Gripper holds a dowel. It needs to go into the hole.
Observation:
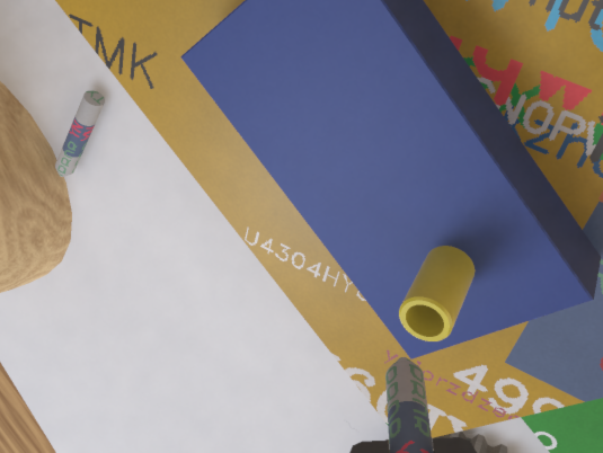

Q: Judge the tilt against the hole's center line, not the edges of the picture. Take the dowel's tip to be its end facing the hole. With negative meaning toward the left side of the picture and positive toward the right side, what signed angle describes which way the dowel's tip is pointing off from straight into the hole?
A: -19°
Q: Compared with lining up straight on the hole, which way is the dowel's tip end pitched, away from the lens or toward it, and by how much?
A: Away from the lens, 9°
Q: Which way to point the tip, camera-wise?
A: Toward the camera.
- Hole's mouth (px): (424, 321)
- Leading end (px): (403, 361)
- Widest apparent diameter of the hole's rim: 41 px
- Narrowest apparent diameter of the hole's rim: 29 px
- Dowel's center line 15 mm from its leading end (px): (410, 438)
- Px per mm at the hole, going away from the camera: 4.6
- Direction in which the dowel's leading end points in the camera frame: [0.07, -0.45, 0.89]
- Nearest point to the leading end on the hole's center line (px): (405, 362)
